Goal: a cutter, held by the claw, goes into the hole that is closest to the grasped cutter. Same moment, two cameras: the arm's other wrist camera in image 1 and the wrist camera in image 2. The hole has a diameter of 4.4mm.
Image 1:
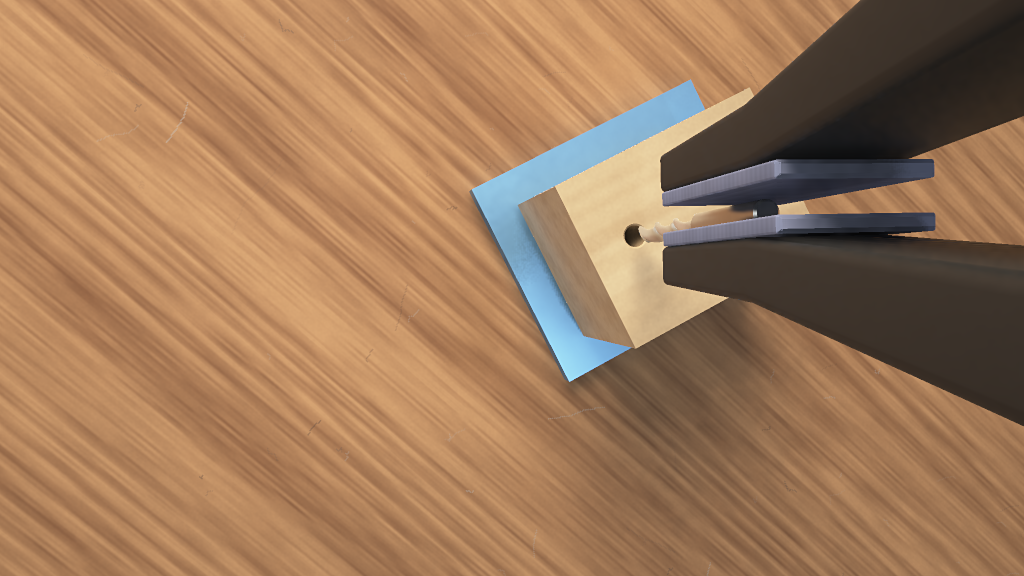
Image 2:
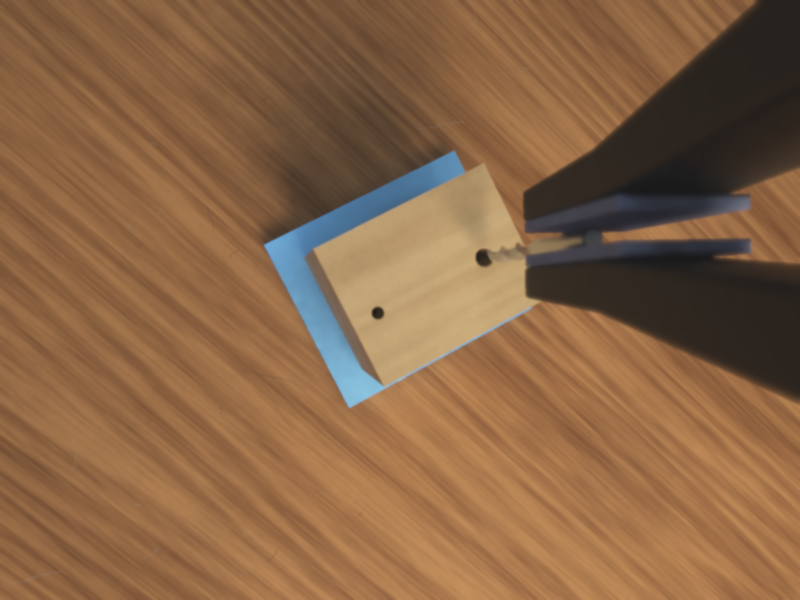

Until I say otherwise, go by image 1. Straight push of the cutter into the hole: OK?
Yes. It's lined up and straight, so slide it straight in.
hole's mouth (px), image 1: (635, 236)
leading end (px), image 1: (644, 234)
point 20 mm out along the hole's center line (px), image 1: (669, 230)
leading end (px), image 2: (492, 255)
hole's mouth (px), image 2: (484, 257)
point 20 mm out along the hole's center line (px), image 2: (511, 252)
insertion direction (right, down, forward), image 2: [-0.18, -0.01, 0.98]
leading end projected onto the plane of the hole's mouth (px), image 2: (484, 257)
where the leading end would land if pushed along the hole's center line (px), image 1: (635, 236)
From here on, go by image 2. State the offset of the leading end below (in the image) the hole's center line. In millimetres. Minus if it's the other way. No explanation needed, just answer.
0.0
